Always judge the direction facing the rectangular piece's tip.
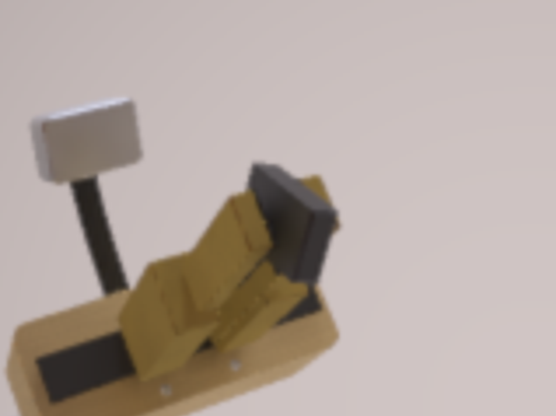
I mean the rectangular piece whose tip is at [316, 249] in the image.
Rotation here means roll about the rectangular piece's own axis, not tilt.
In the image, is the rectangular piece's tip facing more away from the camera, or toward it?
toward
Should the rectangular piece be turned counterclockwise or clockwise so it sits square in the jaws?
counterclockwise
